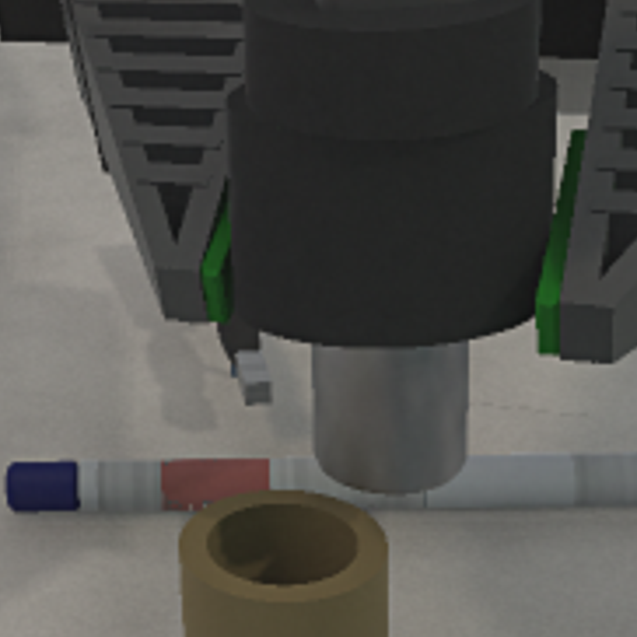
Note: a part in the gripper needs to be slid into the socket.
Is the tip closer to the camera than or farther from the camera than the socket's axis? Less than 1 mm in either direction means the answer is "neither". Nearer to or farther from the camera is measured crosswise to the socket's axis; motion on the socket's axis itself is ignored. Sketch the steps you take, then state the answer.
Tip at [389, 457], socket at [282, 542]
Gap along the axis ≈ 8.3 mm
Pushed straight in, it lands at [389, 526]
Its miss has a component of 18.8 px farther from the camera
Scale that way ≈ 5.16 px/mm
Offset = 18.8 / 5.16 = 3.6 mm
So: Farther
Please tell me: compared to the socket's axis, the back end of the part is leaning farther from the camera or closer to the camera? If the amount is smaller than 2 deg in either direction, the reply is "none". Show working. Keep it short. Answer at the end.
Tip at [389, 457]
30 mm back along its center line: [389, 189]
If it were straight, that would be at [389, 189]
The difference has a component of 0.0 px farther from the camera
At about 3.82 px/mm, that's 0.0 / 3.82 = 0.0 mm
Its back end leans asin(0.0 / 30) = 0° that way
So: none
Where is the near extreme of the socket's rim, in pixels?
[280, 585]
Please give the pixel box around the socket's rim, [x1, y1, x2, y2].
[206, 503, 359, 585]
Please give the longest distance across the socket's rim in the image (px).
153 px
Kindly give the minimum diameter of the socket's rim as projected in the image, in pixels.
82 px
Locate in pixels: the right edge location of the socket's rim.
[359, 544]
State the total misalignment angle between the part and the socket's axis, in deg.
0 deg
